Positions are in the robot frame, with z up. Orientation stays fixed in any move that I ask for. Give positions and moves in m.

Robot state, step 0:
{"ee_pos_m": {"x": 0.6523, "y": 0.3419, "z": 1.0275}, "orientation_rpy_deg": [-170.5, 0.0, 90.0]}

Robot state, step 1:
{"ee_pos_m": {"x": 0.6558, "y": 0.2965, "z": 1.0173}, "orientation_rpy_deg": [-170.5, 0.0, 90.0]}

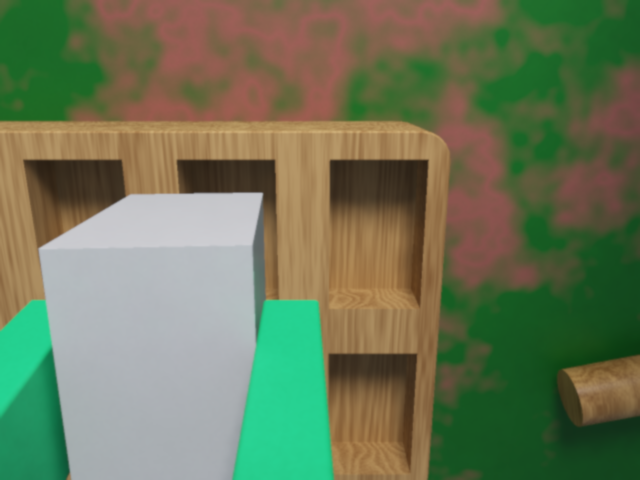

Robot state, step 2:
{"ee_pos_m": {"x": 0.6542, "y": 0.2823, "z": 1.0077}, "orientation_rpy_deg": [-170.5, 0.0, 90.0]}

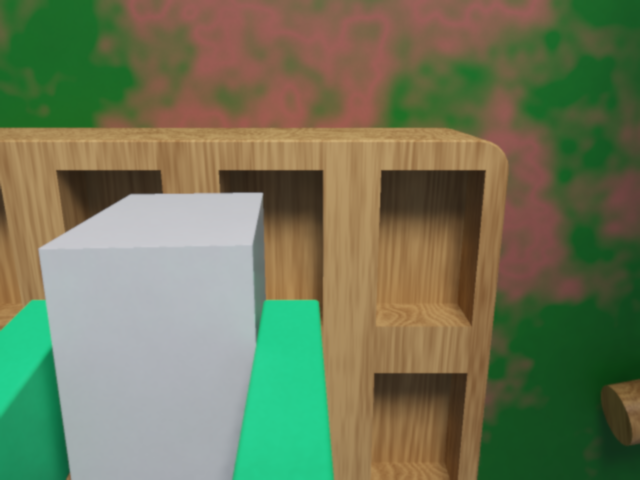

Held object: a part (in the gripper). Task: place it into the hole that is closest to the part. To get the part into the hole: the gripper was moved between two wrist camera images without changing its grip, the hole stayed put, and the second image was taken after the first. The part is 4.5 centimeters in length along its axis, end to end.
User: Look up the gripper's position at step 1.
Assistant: {"x": 0.6558, "y": 0.2965, "z": 1.0173}
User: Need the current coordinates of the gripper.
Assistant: {"x": 0.6542, "y": 0.2823, "z": 1.0077}
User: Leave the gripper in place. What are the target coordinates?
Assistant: {"x": 0.6542, "y": 0.2823, "z": 1.0077}
